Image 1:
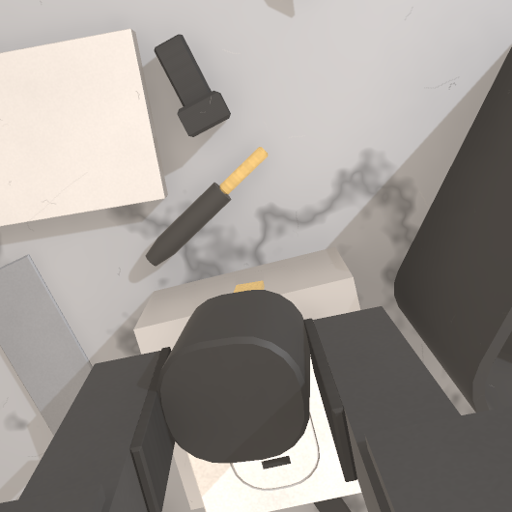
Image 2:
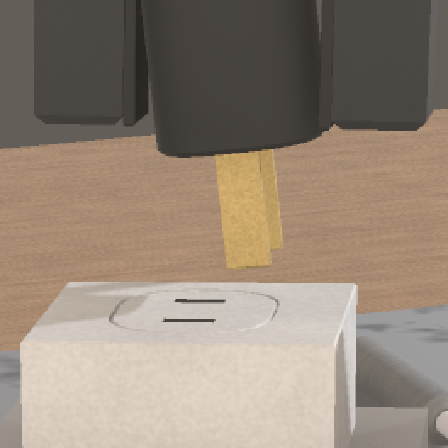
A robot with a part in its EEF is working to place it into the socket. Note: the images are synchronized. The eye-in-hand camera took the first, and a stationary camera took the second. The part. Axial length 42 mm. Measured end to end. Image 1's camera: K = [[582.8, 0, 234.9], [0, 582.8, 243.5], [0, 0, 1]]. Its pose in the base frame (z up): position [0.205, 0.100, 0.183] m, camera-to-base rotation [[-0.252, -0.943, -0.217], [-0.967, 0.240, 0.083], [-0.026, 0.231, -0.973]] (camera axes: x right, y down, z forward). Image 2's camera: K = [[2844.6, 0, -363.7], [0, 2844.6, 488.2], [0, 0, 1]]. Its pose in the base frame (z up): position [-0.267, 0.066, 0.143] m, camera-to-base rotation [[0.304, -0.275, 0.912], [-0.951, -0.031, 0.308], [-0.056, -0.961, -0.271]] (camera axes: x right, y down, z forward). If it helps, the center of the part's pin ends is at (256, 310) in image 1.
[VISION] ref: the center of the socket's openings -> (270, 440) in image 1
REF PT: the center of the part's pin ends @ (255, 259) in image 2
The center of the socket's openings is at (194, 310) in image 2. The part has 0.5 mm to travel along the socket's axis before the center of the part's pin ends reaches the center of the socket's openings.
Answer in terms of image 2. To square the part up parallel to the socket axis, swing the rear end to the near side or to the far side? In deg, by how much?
near side, 1°

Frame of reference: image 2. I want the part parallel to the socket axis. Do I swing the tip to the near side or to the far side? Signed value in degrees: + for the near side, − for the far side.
-1

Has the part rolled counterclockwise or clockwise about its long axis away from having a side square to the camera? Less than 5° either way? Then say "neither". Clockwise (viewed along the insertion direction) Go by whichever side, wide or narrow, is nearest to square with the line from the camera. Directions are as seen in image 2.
clockwise

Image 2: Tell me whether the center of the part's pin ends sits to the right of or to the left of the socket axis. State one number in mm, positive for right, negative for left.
8.7

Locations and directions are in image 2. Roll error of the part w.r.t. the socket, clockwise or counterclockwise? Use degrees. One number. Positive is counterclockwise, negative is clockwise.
-2

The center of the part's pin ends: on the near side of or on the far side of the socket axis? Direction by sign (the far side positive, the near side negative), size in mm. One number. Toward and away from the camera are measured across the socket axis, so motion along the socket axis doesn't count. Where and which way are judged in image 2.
32.7

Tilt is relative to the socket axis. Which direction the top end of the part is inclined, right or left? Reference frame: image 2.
It is inclined to the left.
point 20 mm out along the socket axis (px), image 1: (273, 492)
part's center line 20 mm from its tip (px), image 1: (246, 347)
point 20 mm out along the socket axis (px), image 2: (193, 168)
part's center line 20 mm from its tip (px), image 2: (241, 127)
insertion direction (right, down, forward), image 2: [0.06, 0.96, 0.27]
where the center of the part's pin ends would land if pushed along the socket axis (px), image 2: (255, 262)
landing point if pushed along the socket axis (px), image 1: (256, 310)

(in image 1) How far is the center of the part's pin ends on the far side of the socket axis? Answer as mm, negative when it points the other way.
-33.8

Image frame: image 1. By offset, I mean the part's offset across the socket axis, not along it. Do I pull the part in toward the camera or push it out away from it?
Push it out away from the camera, 33.8 mm.

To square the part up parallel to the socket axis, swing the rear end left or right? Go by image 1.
right

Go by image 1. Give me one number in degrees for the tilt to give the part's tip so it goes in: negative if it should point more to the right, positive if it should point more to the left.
+6°
